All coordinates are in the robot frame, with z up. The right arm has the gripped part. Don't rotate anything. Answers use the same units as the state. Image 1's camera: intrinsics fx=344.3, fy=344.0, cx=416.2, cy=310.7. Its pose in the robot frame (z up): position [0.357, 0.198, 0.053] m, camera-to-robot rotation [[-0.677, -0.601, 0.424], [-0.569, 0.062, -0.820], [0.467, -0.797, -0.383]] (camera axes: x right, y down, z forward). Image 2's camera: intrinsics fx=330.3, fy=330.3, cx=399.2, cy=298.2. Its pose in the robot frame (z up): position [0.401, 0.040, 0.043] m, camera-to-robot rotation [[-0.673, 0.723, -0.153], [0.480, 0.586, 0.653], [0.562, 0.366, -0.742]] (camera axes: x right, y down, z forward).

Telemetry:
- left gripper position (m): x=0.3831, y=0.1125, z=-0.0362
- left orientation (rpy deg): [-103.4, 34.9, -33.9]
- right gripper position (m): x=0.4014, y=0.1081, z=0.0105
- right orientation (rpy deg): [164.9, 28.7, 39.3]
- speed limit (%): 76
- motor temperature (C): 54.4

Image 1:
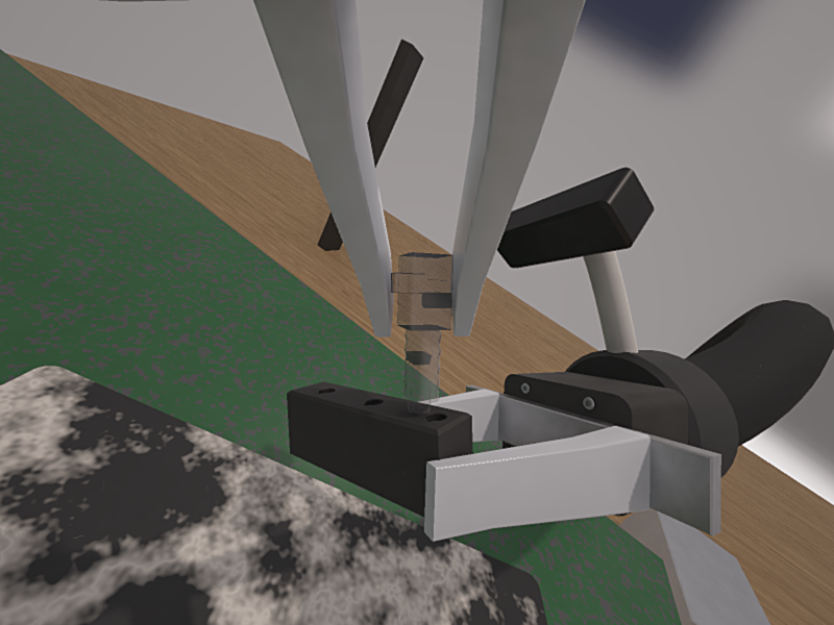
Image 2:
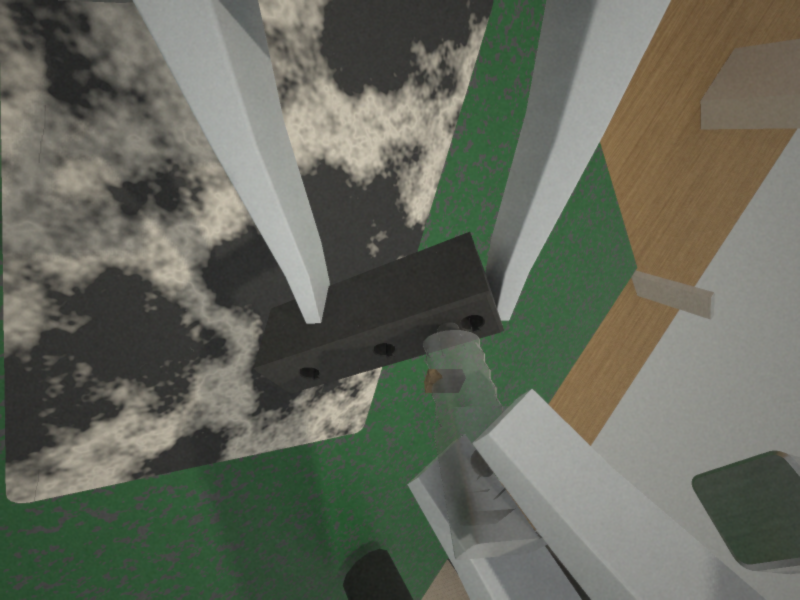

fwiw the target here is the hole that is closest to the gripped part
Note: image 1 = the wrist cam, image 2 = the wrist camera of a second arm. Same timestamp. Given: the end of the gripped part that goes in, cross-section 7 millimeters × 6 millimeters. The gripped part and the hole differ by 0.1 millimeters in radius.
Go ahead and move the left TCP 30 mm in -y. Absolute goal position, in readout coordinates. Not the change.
x=0.3831, y=0.0825, z=-0.0362
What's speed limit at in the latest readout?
76%
